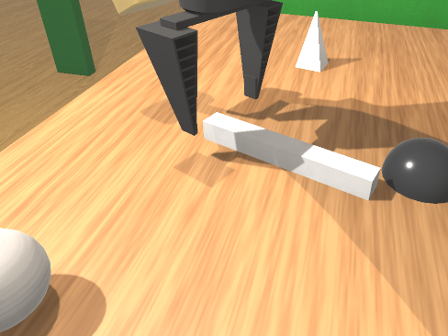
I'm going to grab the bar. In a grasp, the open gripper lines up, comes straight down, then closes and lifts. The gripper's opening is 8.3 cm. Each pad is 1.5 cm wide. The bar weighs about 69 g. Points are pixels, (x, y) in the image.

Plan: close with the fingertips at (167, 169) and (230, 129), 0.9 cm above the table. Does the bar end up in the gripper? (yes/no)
no
